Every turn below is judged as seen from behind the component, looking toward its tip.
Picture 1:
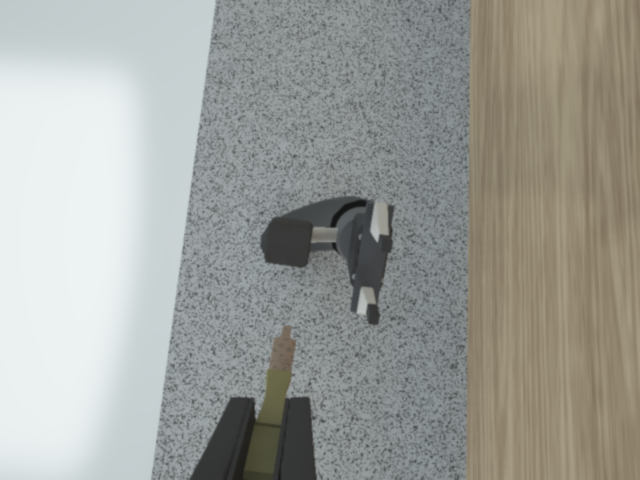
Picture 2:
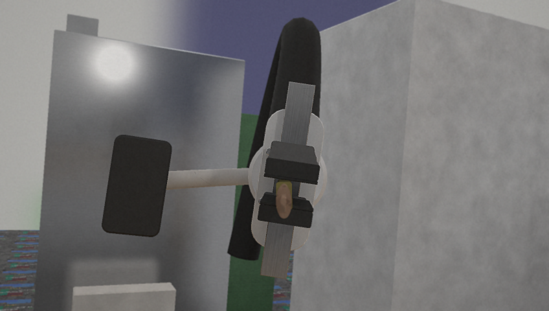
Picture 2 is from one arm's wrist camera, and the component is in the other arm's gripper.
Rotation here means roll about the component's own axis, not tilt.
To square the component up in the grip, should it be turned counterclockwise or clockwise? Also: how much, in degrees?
counterclockwise, 10°
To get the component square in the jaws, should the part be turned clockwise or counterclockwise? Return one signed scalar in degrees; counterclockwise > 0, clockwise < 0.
10
